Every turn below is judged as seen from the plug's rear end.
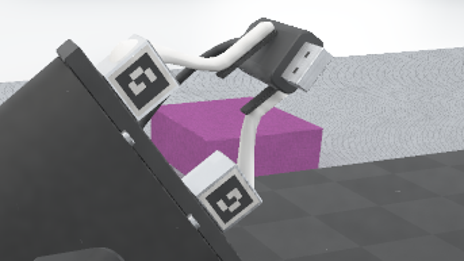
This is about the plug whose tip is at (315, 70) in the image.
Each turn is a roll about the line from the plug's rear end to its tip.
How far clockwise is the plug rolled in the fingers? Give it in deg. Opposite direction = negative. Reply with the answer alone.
18
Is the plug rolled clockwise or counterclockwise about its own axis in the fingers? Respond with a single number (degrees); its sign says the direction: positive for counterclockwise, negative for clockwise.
-18
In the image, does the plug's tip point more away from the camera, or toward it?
Toward
